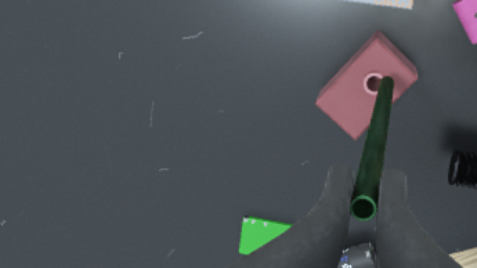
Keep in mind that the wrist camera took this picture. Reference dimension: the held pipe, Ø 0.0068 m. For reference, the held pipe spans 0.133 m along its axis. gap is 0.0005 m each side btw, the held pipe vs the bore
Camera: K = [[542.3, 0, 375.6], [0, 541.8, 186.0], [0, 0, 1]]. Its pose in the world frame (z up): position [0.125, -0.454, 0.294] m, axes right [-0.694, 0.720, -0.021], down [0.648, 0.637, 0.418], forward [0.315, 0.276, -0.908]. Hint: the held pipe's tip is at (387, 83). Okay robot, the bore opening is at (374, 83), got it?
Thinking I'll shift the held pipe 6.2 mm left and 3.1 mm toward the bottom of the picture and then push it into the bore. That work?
No. Swing the held pipe's back end 2 deg right, pivoting on its tip. Then make that move, and slide it straight in.

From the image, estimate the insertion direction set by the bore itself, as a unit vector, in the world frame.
[0.00, 0.00, -1.00]

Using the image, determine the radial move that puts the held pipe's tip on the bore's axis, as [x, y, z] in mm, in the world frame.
[6.6, -2.3, 0.0]

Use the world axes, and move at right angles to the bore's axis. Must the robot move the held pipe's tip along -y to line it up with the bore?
Yes

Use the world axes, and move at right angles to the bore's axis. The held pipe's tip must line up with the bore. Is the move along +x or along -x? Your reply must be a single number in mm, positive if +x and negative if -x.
6.6

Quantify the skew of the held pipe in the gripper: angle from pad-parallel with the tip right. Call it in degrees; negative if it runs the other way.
2

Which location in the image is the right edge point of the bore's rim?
(382, 83)

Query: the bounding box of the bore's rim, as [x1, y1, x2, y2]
[366, 76, 382, 91]

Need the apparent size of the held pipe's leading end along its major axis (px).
15 px

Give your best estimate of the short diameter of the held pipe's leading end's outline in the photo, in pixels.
14 px

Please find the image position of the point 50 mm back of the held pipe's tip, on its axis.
(381, 112)

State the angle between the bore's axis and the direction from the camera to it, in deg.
14 deg

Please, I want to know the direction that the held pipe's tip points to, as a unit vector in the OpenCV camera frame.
[0.06, -0.40, 0.91]

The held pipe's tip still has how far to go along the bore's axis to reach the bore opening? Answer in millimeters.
Can't tell exactly when looking along the axis: about 2 to 29 mm. A look from the side would settle it.

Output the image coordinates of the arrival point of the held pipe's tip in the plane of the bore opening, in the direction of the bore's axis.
(387, 77)
